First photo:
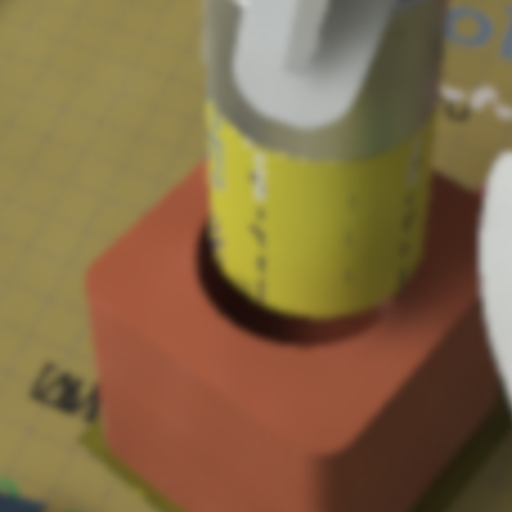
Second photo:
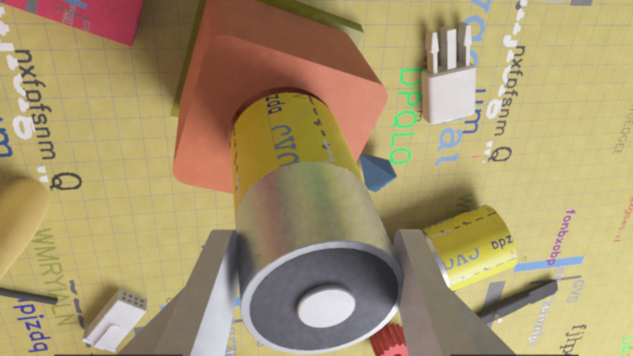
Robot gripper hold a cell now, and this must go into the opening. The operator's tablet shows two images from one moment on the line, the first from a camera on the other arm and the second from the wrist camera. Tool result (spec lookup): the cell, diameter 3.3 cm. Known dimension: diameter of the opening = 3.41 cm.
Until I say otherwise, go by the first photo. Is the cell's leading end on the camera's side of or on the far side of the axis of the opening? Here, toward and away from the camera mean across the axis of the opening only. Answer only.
camera's side
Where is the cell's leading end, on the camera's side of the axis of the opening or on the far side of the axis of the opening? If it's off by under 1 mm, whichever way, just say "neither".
neither
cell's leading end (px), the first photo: (316,231)
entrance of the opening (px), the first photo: (299,258)
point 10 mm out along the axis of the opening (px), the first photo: (300,219)
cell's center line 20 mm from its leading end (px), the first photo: (319,146)
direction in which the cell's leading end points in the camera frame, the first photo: [0.09, 0.74, 0.67]
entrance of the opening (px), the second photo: (283,136)
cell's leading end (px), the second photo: (286,142)
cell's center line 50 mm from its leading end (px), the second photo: (315,263)
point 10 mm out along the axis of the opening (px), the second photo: (287,153)
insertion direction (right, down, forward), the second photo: [-0.18, -0.58, 0.80]
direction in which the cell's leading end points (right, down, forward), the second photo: [-0.18, -0.58, 0.80]
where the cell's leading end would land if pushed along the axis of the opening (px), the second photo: (282,129)
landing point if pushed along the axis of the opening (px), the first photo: (315,263)
